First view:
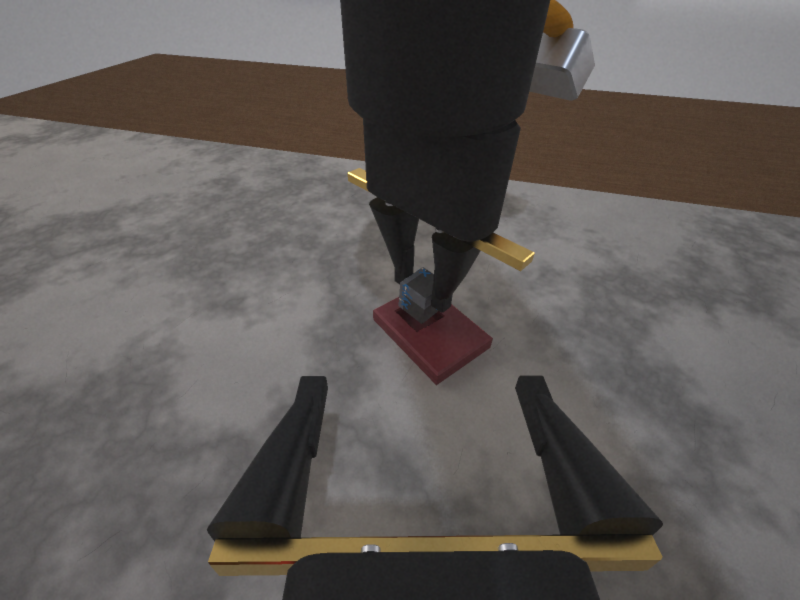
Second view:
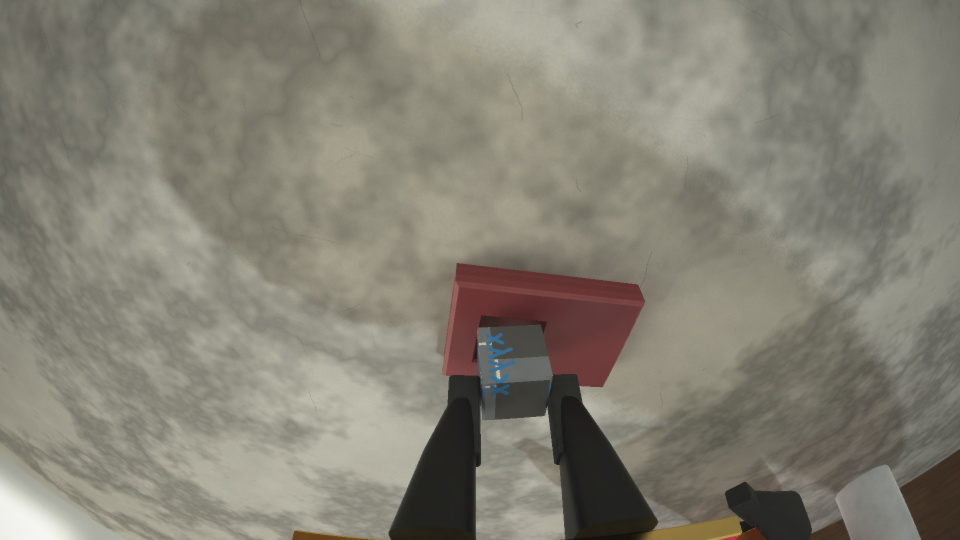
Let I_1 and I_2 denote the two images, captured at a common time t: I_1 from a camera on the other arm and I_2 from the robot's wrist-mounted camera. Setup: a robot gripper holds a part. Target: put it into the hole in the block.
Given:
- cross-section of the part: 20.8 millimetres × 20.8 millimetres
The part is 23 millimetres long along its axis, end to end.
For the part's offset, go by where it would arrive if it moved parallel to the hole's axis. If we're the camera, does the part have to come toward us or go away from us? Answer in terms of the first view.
toward us
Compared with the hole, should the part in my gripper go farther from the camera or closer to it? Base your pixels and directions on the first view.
It should go closer to the camera.
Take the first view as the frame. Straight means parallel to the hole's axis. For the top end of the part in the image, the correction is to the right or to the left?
left
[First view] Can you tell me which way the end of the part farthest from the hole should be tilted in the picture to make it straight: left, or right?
Left
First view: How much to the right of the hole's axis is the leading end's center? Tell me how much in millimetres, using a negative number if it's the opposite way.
1
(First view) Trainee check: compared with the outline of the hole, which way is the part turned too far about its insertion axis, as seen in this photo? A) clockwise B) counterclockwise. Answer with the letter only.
B
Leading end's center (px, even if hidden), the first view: (420, 307)
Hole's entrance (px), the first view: (419, 313)
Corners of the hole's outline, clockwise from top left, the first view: (396, 311), (421, 297), (443, 315), (417, 331)
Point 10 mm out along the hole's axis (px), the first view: (420, 302)
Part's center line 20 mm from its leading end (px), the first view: (423, 286)
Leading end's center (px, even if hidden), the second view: (507, 346)
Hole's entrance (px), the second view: (509, 343)
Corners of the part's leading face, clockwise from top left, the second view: (479, 327), (537, 324), (532, 362), (479, 365)
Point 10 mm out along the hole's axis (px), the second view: (511, 364)
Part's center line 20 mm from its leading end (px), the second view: (514, 392)
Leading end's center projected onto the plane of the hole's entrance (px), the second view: (507, 339)
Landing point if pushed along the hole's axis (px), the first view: (420, 311)
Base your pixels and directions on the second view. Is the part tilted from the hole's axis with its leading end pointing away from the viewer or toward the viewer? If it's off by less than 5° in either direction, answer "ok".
ok
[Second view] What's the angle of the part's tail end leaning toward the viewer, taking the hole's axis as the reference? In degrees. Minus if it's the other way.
-0.9
